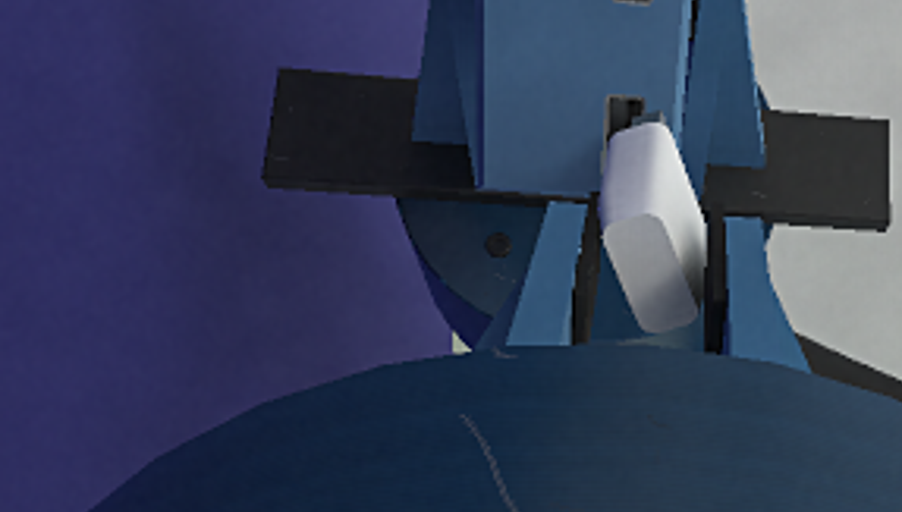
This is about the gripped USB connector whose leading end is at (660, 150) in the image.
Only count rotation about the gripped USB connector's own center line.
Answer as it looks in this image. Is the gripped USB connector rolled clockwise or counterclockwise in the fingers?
Counterclockwise
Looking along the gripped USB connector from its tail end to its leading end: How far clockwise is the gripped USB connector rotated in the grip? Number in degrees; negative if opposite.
-23
